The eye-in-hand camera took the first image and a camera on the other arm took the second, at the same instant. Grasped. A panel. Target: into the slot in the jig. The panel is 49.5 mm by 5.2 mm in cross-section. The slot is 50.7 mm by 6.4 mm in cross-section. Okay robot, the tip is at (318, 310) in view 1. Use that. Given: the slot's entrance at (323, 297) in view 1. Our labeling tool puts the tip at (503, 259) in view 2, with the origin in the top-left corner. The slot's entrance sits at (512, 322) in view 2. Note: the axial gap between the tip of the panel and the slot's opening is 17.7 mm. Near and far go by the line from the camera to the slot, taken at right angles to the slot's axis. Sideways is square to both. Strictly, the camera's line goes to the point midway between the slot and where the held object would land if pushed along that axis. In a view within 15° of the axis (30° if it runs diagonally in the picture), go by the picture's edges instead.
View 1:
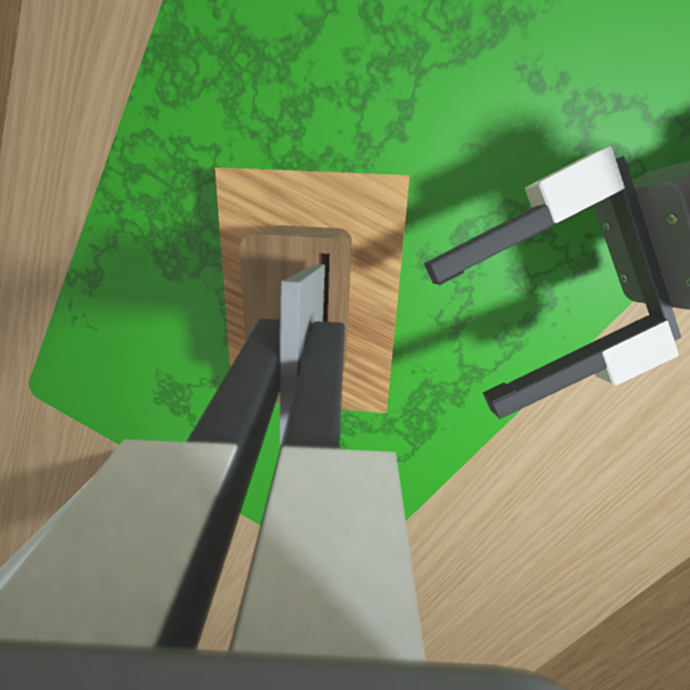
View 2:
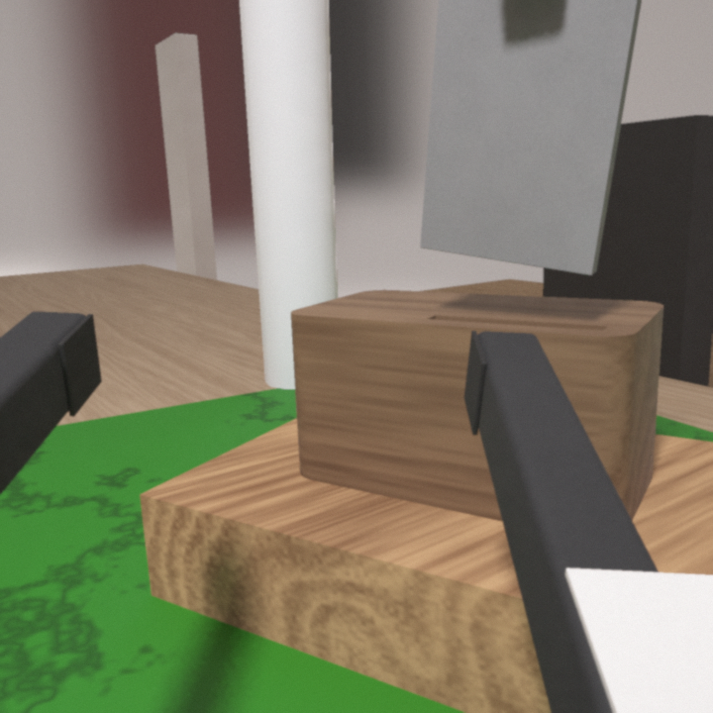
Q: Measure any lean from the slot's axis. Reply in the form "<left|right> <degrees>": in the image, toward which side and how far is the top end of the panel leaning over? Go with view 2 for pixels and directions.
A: right 6
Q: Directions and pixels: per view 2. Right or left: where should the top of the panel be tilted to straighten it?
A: left
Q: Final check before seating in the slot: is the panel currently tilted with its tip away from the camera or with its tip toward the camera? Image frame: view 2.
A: It is tilted with its tip 7° away from the camera.
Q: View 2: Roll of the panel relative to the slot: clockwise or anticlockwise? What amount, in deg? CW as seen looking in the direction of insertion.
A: 0°
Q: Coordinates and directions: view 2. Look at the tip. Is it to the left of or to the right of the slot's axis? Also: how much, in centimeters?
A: 0.26 cm left
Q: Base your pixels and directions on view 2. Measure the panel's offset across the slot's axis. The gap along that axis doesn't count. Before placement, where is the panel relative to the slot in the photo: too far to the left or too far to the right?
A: It's too far to the left.
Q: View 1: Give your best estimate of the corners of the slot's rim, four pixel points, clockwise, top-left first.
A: (318, 252), (329, 253), (327, 338), (317, 337)
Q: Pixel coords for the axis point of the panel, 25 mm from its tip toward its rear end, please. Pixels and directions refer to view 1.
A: (313, 319)
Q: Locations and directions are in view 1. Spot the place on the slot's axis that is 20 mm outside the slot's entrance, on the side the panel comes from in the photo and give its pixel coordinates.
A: (317, 307)
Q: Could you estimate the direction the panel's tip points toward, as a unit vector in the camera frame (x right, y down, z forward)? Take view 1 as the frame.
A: [0.02, -0.24, 0.97]
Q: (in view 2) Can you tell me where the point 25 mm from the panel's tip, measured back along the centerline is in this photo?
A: (514, 167)
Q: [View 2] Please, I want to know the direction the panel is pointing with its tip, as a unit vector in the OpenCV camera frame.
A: [-0.04, 0.93, 0.36]
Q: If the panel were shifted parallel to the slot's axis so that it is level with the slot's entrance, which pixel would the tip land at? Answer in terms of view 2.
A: (503, 321)
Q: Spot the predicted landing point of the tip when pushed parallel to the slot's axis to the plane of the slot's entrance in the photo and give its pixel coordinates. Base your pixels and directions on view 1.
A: (323, 301)
